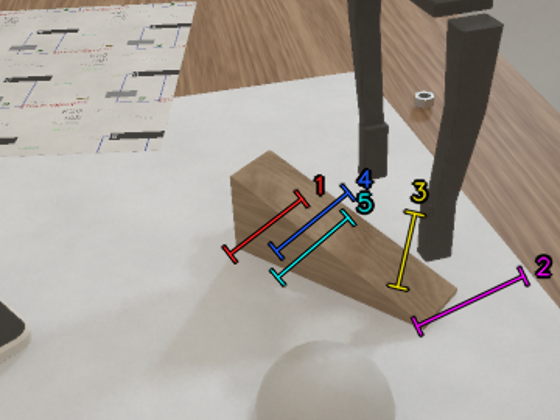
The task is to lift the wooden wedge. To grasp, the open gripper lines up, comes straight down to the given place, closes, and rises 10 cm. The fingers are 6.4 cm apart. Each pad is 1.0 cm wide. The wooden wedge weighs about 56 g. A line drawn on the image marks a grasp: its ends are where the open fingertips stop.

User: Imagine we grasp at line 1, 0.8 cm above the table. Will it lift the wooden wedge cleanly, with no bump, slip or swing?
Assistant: Yes.
